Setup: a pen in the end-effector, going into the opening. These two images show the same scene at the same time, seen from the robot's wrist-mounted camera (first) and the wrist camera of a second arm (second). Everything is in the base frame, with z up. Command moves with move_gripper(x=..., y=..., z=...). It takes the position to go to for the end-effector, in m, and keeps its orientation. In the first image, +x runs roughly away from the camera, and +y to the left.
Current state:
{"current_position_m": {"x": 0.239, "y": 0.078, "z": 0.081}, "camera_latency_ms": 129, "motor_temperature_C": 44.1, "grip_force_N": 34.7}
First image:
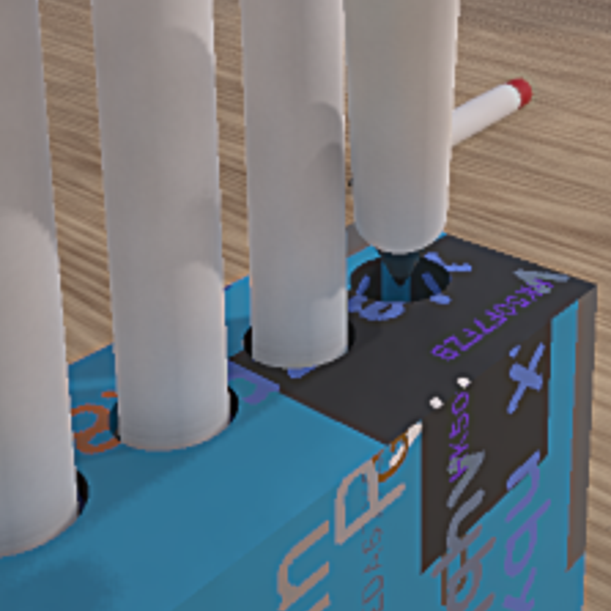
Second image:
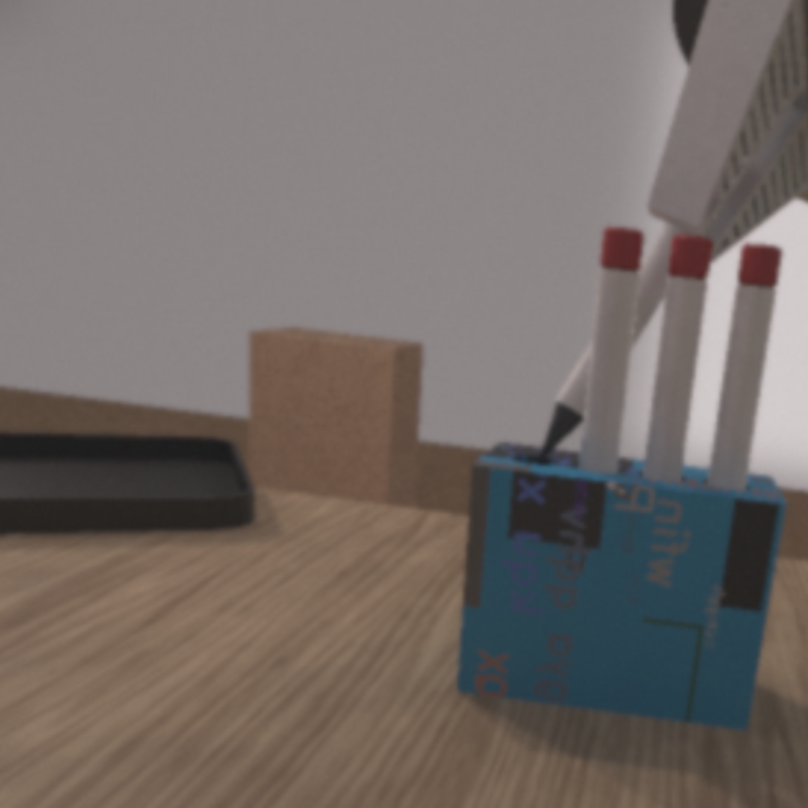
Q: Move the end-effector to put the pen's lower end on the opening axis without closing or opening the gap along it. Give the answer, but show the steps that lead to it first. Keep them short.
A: Now at {"x": 0.239, "y": 0.078, "z": 0.081}
Move by {"x": 0.002, "y": 0.000, "z": 0.000}
x: 0.239 + 0.002 = 0.241
y: 0.078 + 0.000 = 0.078
z: 0.081 + 0.000 = 0.081
Answer: move_gripper(x=0.241, y=0.078, z=0.081)

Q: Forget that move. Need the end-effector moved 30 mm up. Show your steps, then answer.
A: Now at {"x": 0.239, "y": 0.078, "z": 0.081}
Move by {"x": 0.000, "y": 0.000, "z": 0.030}
x: 0.239 + 0.000 = 0.239
y: 0.078 + 0.000 = 0.078
z: 0.081 + 0.030 = 0.111
Answer: move_gripper(x=0.239, y=0.078, z=0.111)

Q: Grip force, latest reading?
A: 34.7 N
